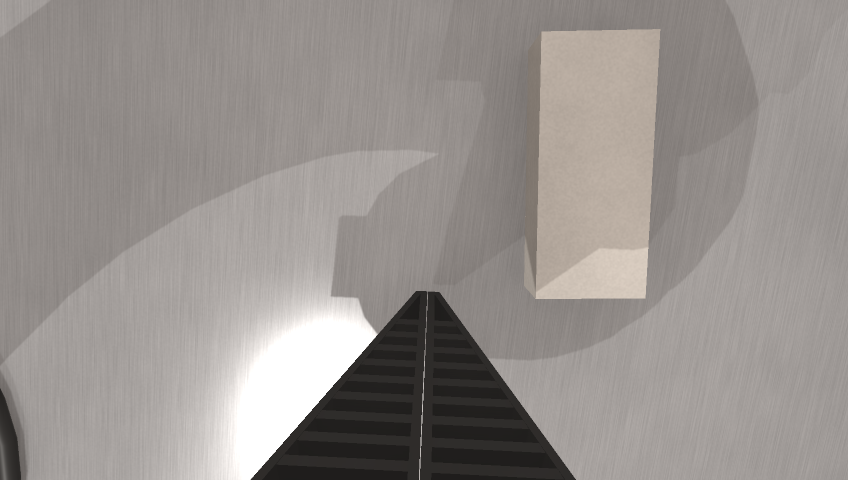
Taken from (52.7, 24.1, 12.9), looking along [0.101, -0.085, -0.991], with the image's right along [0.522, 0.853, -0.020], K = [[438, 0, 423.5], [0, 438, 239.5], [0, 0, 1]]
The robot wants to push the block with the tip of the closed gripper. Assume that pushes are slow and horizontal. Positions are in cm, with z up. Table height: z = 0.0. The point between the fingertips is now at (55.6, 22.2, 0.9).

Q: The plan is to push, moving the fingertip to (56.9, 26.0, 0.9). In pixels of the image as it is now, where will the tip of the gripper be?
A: (570, 276)

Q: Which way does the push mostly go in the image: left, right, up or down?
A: right

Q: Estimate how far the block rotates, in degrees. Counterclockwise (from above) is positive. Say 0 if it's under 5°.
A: 20

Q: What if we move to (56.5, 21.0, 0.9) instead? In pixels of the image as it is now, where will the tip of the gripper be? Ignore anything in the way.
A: (409, 353)

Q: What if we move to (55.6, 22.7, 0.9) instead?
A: (444, 296)

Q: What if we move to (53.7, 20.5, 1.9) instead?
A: (333, 290)
